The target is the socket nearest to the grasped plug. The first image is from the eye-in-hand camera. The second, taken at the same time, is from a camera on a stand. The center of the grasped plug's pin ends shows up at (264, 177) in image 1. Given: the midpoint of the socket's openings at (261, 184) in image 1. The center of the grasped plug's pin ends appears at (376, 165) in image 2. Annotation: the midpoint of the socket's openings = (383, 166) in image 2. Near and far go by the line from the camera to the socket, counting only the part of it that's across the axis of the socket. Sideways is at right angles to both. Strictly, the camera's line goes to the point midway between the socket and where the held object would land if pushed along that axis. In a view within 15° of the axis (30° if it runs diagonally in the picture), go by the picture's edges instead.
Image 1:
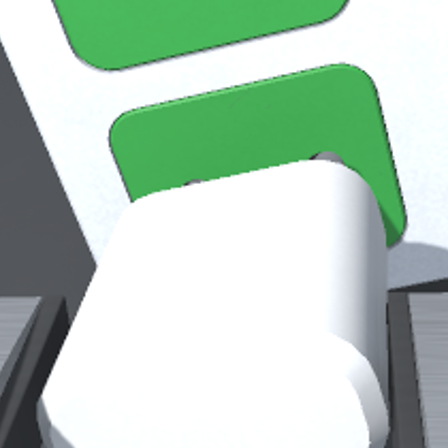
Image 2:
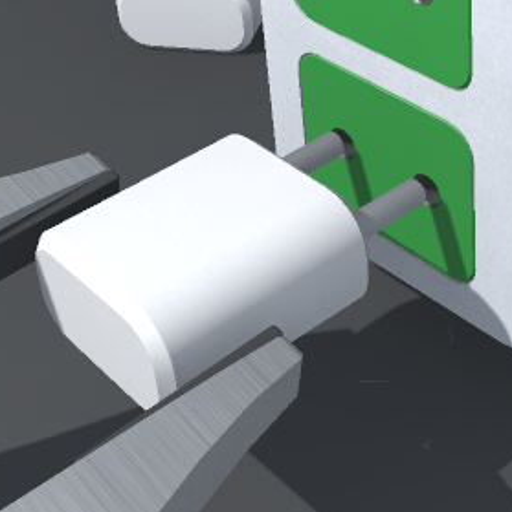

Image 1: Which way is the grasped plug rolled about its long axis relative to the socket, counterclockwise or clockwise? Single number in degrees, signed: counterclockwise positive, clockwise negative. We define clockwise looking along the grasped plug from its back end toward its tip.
1.1

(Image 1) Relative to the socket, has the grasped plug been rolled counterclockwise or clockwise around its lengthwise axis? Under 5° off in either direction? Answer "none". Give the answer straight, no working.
none

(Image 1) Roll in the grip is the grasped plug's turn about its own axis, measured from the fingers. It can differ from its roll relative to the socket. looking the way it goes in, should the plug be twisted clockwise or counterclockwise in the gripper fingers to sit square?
clockwise

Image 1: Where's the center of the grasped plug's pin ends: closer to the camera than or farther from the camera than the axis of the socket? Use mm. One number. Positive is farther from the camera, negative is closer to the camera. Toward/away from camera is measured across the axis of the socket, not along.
-2.5

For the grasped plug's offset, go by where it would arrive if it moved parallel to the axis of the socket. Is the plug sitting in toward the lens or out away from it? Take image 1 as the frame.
in

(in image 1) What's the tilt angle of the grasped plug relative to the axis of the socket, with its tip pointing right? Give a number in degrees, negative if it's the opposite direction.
2.2

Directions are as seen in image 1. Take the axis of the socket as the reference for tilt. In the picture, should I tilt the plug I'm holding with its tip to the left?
Yes

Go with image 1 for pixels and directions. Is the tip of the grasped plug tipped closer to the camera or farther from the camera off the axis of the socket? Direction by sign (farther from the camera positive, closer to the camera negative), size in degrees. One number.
-0.5
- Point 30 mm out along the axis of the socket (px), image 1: (246, 303)
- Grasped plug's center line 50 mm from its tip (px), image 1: (214, 415)
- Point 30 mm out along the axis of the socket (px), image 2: (242, 256)
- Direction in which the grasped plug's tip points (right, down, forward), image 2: [0.76, -0.37, 0.53]
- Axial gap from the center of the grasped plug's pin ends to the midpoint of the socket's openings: 2.5 mm
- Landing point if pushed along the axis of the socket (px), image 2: (388, 158)
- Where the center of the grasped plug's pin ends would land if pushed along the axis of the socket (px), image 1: (265, 169)
